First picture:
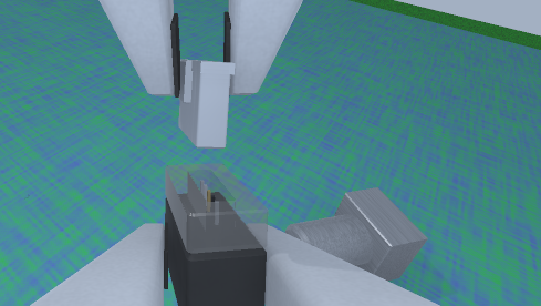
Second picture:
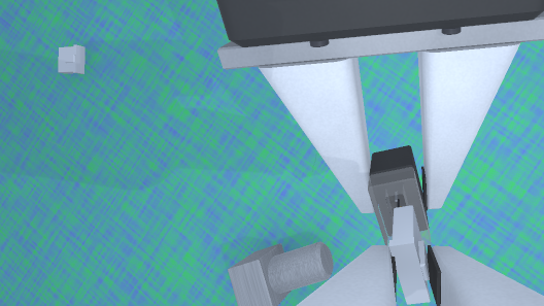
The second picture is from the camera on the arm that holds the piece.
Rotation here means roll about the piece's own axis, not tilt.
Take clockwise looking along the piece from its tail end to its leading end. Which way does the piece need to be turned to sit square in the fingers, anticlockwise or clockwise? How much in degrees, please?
15° clockwise
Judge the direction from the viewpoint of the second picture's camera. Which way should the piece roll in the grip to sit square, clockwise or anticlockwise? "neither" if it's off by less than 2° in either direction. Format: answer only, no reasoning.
clockwise
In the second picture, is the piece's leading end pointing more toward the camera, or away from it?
away
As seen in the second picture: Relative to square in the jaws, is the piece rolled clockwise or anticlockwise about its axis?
anticlockwise
